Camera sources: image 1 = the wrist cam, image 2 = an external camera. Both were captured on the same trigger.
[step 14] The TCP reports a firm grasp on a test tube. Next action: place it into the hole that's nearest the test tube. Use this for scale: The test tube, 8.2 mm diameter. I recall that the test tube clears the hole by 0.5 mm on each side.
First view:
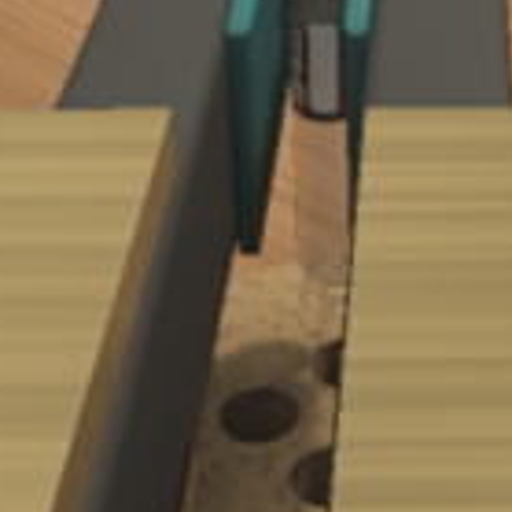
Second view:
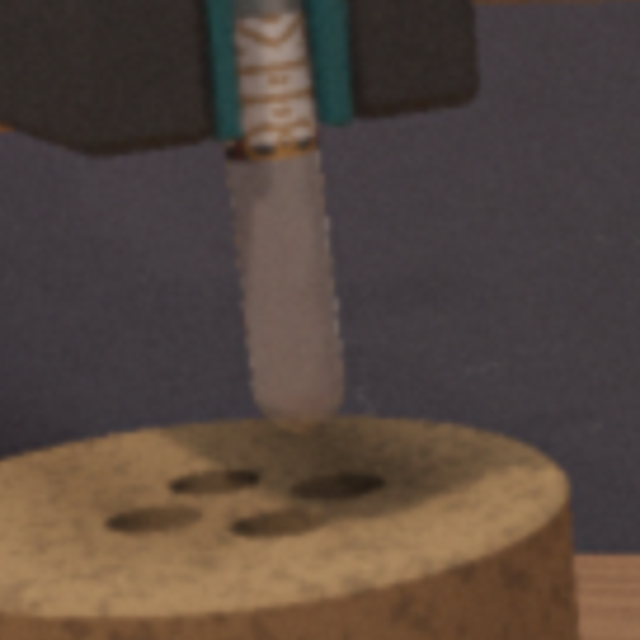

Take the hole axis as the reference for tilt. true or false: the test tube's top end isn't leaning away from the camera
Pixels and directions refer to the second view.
false
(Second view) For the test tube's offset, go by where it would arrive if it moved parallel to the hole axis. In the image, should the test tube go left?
Yes
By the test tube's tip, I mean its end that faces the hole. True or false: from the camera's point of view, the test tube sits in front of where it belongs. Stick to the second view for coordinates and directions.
True
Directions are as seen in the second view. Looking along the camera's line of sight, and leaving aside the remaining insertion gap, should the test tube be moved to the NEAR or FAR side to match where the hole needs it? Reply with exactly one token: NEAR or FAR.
FAR
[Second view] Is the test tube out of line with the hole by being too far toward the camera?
Yes
